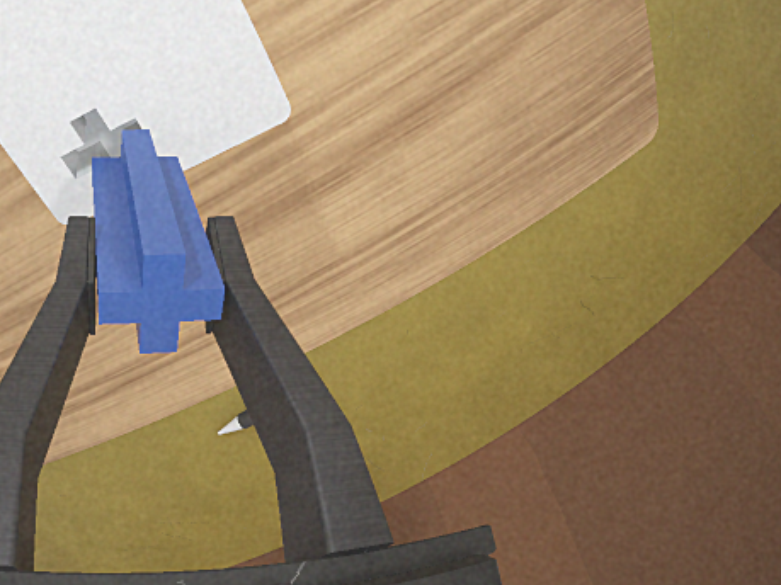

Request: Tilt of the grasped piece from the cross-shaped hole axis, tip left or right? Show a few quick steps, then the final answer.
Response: Tip at (134, 169)
50 mm back along its center line: (151, 257)
If it were straight, that would be at (142, 268)
The difference has a component of 9.3 px right
At about 4.13 px/mm, that's 9.3 / 4.13 = 2.3 mm
Its tail end leans asin(2.3 / 50) = 3° that way, so its tip points left
Final answer: left

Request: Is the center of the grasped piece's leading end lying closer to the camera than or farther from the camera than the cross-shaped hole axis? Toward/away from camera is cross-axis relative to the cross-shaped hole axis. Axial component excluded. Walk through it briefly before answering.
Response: Tip at (134, 169), cross-shaped hole at (104, 149)
Gap along the axis ≈ 8.5 mm
Pushed straight in, it lands at (133, 157)
Its miss has a component of 9.0 px farther from the camera
Scale that way ≈ 2.73 px/mm
Offset = 9.0 / 2.73 = 3.3 mm
Final answer: farther

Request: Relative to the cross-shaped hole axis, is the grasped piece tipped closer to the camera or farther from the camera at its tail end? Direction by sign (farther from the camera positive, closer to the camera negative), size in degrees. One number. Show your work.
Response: Tip at (134, 169)
50 mm back along its center line: (151, 257)
If it were straight, that would be at (142, 268)
The difference has a component of 10.1 px closer to the camera
At about 3.26 px/mm, that's 10.1 / 3.26 = 3.1 mm
Its tail end leans asin(3.1 / 50) = 4° that way, so its tip points farther from the camera
Final answer: -4

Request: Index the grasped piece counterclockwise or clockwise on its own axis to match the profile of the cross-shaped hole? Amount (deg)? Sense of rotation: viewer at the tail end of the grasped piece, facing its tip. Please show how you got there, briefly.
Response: Across its tip, its midline runs from (91, 170) to (176, 168)
Matched to the cross-shaped hole, that would run from (97, 189) to (172, 149)
So it's rolled about 30° clockwise
Final answer: counterclockwise, 30°
